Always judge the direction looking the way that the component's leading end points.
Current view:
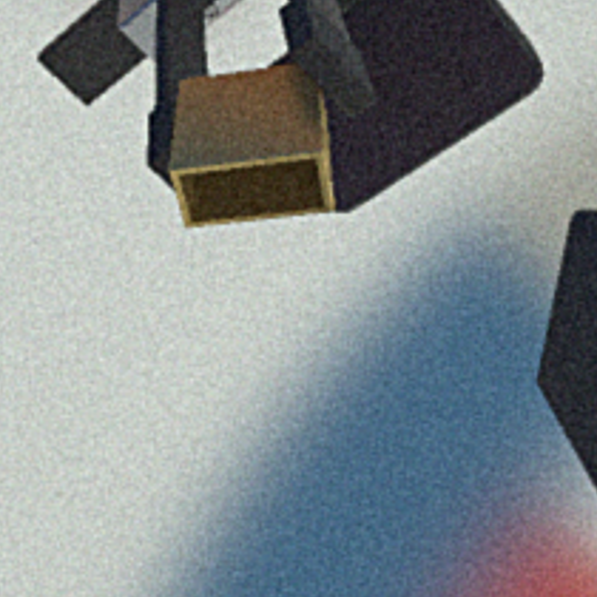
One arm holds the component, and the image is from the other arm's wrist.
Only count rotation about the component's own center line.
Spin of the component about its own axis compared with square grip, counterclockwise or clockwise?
counterclockwise
